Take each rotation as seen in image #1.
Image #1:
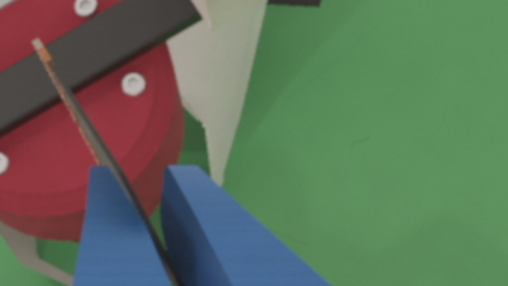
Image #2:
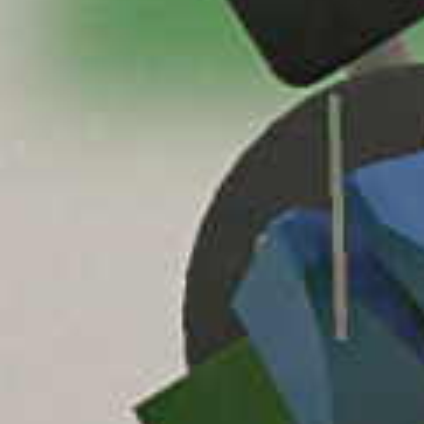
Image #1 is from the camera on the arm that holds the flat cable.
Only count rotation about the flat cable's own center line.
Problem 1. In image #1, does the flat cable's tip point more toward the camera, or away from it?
away

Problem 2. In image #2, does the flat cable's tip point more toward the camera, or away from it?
toward

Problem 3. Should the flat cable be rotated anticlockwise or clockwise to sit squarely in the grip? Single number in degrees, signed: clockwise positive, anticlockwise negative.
29
